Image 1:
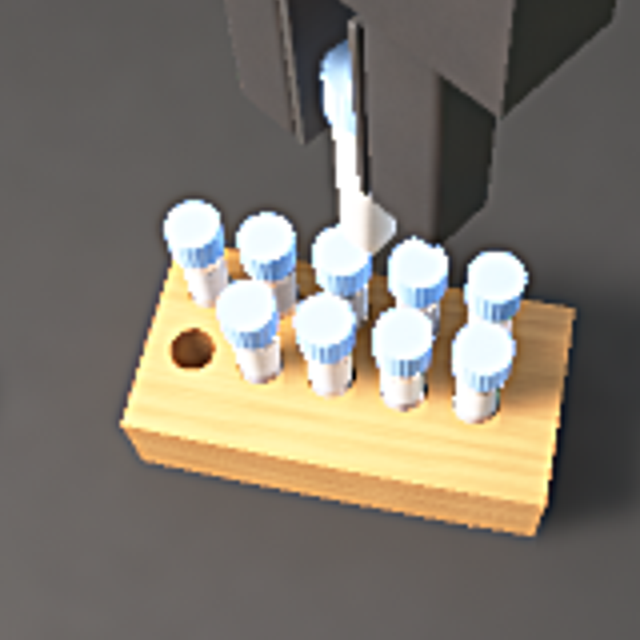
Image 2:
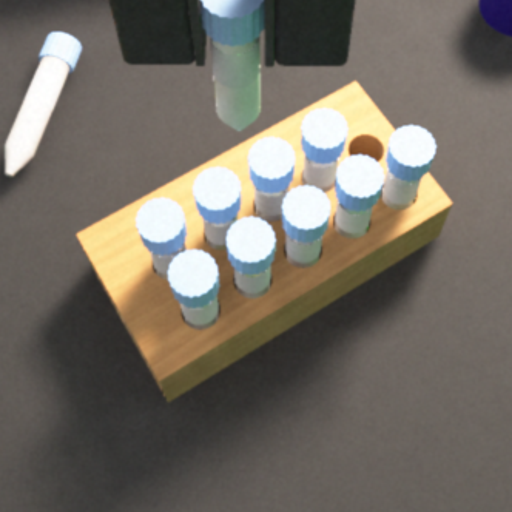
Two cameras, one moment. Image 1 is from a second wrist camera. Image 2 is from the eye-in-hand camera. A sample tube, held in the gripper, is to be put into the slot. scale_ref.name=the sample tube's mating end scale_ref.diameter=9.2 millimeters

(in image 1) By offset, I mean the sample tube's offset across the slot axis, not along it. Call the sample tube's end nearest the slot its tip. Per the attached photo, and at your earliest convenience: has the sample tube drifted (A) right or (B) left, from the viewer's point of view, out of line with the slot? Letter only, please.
A
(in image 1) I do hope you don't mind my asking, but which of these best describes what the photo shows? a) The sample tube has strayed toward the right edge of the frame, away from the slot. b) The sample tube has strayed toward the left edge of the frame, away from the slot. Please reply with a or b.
a
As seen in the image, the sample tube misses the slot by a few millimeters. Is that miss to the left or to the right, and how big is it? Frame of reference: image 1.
To the right, 37.6 mm
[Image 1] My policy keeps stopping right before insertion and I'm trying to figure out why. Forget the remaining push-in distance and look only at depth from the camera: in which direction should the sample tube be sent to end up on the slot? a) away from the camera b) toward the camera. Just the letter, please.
a
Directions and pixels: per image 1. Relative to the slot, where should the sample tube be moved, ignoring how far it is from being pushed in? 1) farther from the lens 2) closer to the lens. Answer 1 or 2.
1
